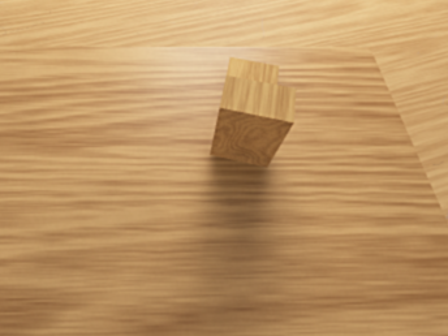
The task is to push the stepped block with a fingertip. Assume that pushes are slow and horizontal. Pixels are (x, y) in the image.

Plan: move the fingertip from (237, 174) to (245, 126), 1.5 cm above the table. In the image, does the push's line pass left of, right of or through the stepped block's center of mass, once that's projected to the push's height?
Through it

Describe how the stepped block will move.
It slides along with almost no turn.
